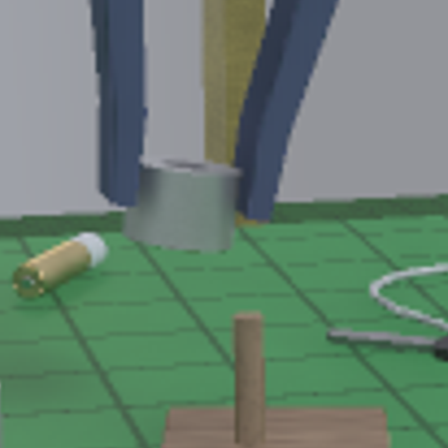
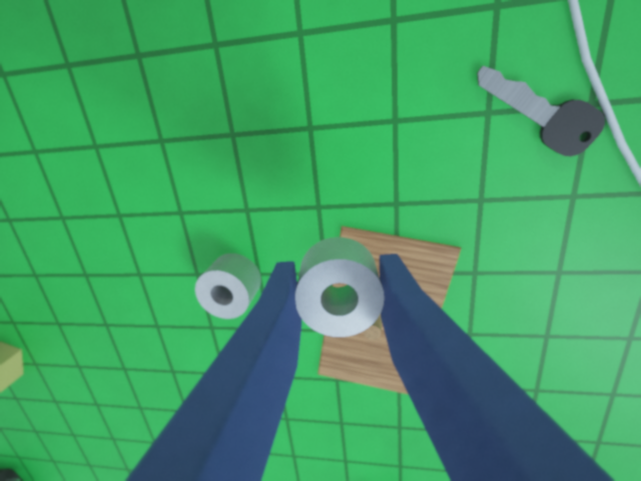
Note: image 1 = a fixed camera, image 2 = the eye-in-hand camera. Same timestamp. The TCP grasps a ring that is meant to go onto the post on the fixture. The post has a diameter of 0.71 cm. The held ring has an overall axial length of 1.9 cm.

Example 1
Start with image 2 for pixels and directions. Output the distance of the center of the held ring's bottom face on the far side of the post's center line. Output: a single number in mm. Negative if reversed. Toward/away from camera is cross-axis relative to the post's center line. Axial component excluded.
-32.1
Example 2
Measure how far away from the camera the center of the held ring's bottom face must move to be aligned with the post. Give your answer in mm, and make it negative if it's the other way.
+32.1
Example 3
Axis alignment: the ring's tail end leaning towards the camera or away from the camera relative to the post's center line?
Towards
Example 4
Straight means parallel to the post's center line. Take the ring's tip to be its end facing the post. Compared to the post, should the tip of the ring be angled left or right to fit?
Right.
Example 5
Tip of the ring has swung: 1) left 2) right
1
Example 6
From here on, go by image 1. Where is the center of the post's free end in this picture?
(248, 315)
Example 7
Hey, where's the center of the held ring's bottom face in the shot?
(177, 241)
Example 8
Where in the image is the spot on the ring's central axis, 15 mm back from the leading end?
(184, 180)
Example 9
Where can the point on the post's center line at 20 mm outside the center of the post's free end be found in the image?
(246, 232)
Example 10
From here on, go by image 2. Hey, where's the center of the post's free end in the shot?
(372, 332)
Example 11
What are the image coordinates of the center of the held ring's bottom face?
(338, 272)
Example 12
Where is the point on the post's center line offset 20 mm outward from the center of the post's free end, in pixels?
(370, 368)
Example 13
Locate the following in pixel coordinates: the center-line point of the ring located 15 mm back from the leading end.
(339, 293)
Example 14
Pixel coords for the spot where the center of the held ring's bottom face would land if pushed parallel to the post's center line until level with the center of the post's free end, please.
(341, 258)
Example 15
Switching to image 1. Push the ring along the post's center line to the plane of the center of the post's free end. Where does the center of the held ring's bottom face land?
(178, 283)
